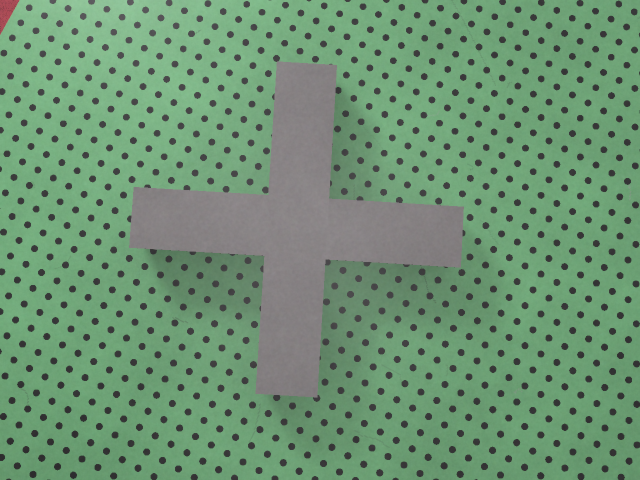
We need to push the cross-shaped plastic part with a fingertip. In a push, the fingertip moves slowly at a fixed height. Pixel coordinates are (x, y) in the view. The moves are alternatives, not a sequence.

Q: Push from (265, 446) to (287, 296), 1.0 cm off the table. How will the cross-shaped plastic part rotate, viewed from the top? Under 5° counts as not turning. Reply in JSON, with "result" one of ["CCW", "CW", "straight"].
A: {"result": "straight"}

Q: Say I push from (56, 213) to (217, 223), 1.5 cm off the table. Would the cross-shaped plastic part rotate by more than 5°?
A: No

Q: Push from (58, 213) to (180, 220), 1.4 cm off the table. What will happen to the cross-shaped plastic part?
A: It slides along with almost no turn.
